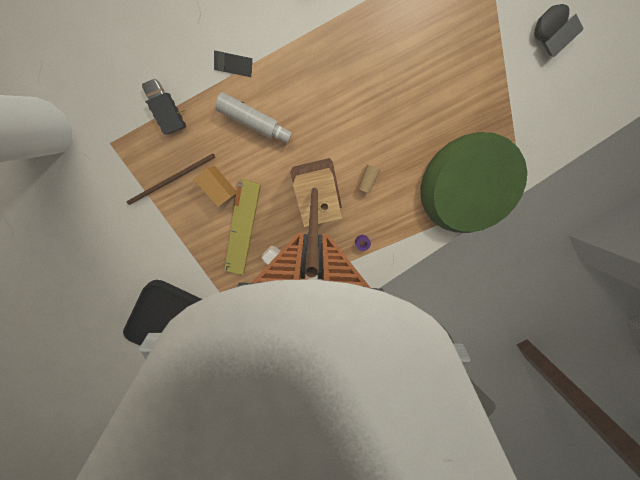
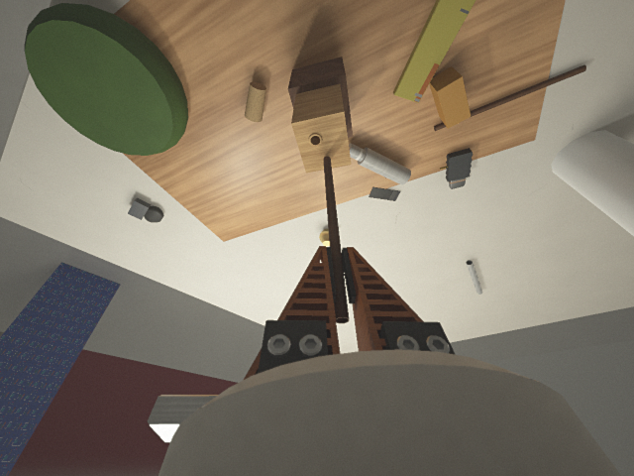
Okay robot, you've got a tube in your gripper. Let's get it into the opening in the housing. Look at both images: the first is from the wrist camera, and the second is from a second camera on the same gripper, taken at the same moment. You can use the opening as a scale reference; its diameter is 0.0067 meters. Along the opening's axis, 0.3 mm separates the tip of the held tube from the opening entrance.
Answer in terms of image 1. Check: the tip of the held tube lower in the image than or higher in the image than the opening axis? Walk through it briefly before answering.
Tip at (314, 190), opening at (324, 207)
Gap along the axis ≈ 0.3 mm
Pushed straight in, it lands at (314, 190)
Its miss has a component of 16.5 px up in the image
Scale that way ≈ 1.16 px/mm
Offset = 16.5 / 1.16 = 14.2 mm
Answer: higher
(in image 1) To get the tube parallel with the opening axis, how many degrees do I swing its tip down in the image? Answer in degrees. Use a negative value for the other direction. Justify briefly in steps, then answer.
Tip at (314, 190)
50 mm back along its center line: (313, 211)
If it were straight, that would be at (315, 206)
The difference has a component of 4.9 px down in the image
At about 1.47 px/mm, that's 4.9 / 1.47 = 3.3 mm
Its back end leans asin(3.3 / 50) = 4° that way, so its tip points up in the image
Answer: +4
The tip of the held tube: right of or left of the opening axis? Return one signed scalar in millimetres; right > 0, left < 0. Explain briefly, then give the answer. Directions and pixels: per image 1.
Tip at (314, 190), opening at (324, 207)
Gap along the axis ≈ 0.3 mm
Pushed straight in, it lands at (314, 190)
Its miss has a component of 9.8 px left
Scale that way ≈ 1.17 px/mm
Offset = 9.8 / 1.17 = 8.4 mm
Answer: -8.4
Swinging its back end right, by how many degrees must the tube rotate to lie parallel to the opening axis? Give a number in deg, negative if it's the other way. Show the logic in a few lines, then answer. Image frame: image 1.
Tip at (314, 190)
50 mm back along its center line: (313, 211)
If it were straight, that would be at (315, 206)
The difference has a component of 1.9 px left
At about 1.52 px/mm, that's 1.9 / 1.52 = 1.2 mm
Its back end leans asin(1.2 / 50) = 1° that way, so its tip points right
Answer: +1
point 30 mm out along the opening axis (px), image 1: (326, 217)
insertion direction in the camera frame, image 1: [-0.03, -0.38, 0.92]
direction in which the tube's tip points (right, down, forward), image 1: [-0.01, -0.45, 0.90]
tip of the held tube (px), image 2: (326, 159)
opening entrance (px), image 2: (315, 140)
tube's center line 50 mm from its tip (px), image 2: (331, 202)
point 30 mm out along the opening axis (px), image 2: (314, 165)
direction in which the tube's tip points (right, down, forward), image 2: [-0.02, -0.71, 0.70]
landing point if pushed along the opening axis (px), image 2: (326, 159)
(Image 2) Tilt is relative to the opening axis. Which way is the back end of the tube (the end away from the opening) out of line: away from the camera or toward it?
Toward it
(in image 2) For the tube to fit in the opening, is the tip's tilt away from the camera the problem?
Yes
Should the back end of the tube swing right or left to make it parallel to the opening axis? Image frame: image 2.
left
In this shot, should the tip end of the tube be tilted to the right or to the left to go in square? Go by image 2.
It should be tilted to the right.
